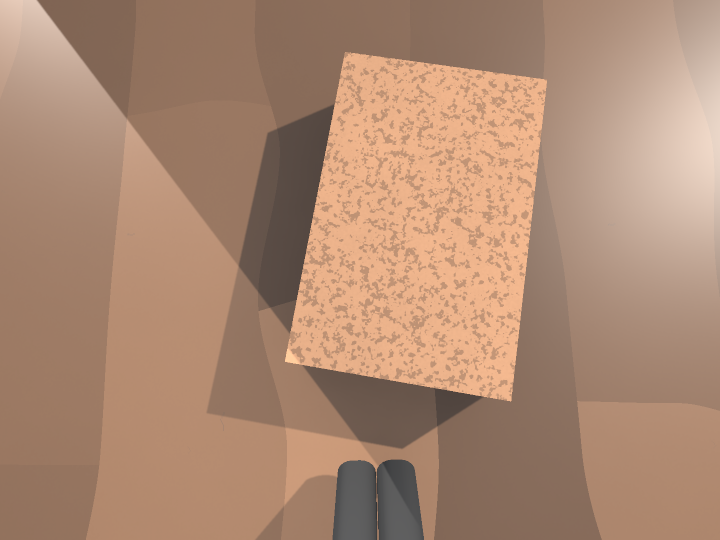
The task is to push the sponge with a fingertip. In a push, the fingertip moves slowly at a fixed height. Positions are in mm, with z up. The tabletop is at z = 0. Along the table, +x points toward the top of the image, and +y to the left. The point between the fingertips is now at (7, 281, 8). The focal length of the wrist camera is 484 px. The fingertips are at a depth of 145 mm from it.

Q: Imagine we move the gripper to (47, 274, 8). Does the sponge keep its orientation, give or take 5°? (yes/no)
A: yes
